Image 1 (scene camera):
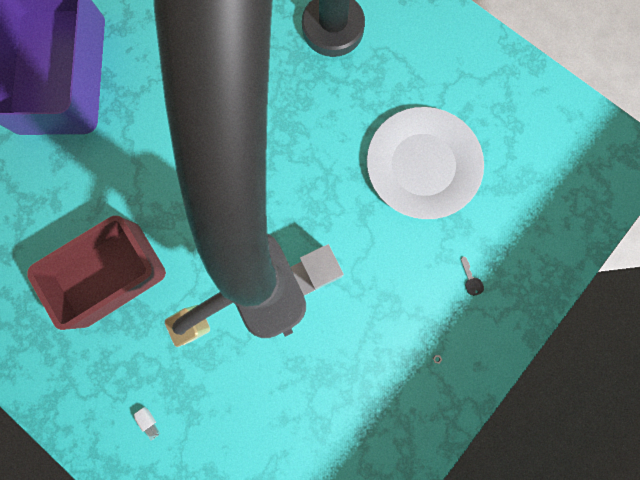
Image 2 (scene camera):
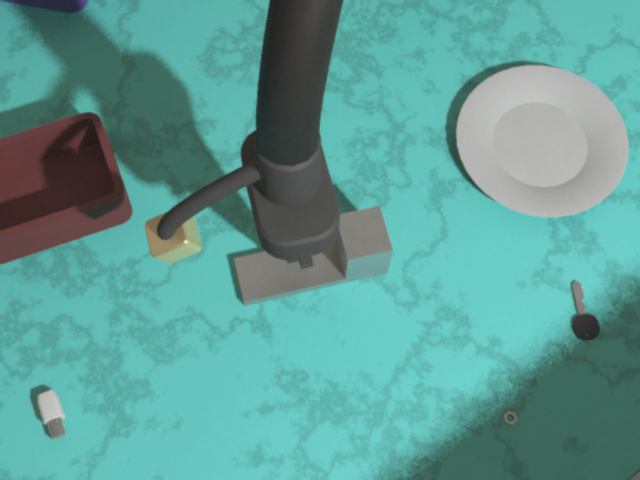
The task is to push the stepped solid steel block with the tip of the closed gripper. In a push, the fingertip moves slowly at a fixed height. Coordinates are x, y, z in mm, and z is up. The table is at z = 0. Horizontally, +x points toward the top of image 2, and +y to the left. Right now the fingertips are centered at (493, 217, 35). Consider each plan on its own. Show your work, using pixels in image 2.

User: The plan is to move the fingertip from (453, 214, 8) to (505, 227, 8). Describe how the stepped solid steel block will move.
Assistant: Center of mass: (339, 253)
Path: (295, 312) to (281, 255)
Looking along the push, its line passes 48 mm left of the center of mass.
Pushing on the left turns it clockwise.
Answer: It slides, and turns clockwise by about 30° (seen from above).

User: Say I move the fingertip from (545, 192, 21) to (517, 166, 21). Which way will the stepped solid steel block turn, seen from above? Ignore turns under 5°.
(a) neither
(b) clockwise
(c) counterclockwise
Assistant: Center of mass: (339, 253)
Path: (321, 207) to (351, 237)
Looking along the push, its line passes 17 mm left of the center of mass.
Pushing on the left turns it clockwise.
Answer: b

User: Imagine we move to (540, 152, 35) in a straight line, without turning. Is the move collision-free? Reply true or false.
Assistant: Path of the gripper's tip: (292, 257) to (368, 206)
Height above the table: 35 mm to 35 mm
After 39 mm, a finger hits the stepped solid steel block at (337, 218).
Answer: false
